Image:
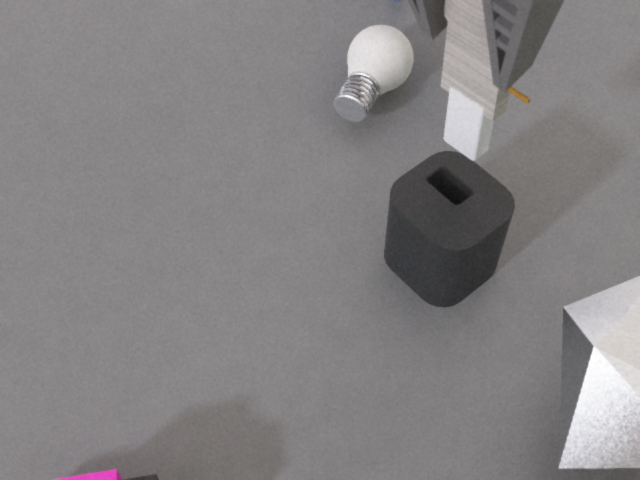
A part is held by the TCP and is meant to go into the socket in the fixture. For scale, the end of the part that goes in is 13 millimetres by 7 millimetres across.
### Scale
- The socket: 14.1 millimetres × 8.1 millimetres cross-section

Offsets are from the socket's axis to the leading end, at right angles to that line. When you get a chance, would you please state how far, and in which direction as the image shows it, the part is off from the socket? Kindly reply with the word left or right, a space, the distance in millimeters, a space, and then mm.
right 2.3 mm
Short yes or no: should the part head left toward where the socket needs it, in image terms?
Yes
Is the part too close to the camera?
No.
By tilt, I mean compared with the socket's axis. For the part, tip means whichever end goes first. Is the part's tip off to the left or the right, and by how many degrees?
The right, 2°
